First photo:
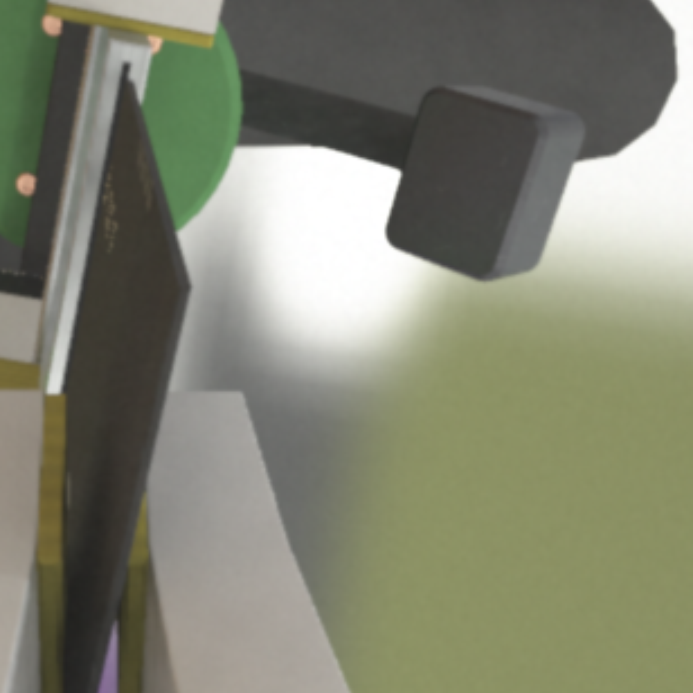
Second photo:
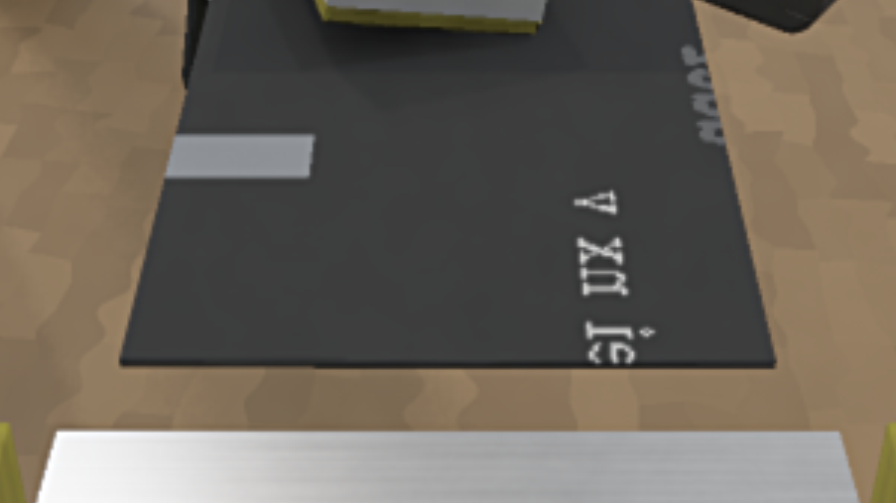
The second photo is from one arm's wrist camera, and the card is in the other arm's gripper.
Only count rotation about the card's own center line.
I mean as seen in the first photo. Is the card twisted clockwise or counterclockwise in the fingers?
Clockwise
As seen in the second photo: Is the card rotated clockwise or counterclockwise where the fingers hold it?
Counterclockwise
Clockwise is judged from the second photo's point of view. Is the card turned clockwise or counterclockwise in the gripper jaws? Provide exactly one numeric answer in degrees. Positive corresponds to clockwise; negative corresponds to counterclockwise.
-10.3
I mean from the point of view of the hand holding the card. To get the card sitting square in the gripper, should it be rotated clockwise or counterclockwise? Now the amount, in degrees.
Counterclockwise, 10.3°
